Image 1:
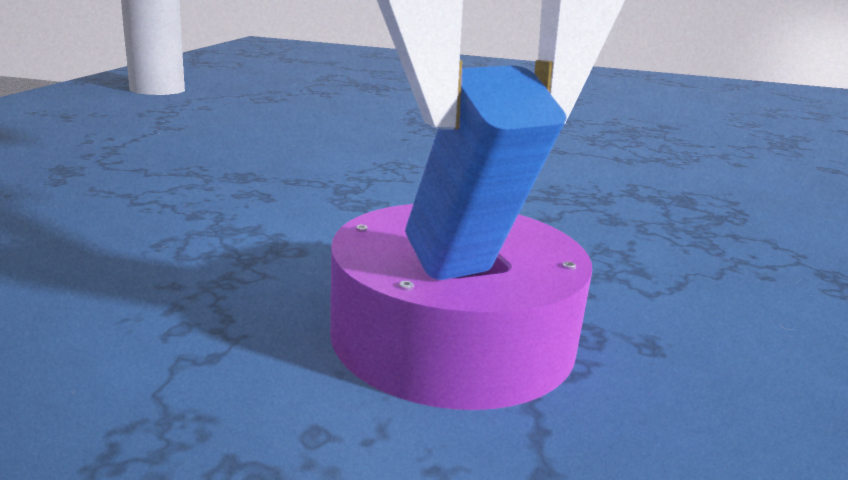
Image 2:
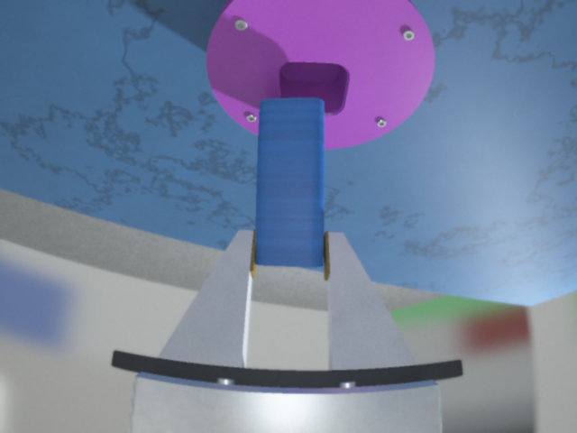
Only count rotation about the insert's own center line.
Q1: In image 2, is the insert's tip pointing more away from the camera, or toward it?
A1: away
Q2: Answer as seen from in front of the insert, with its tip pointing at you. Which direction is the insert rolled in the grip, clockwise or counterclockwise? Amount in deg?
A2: clockwise, 6°
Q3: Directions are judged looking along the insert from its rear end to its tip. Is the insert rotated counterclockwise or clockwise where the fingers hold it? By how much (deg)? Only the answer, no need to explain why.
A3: counterclockwise, 6°
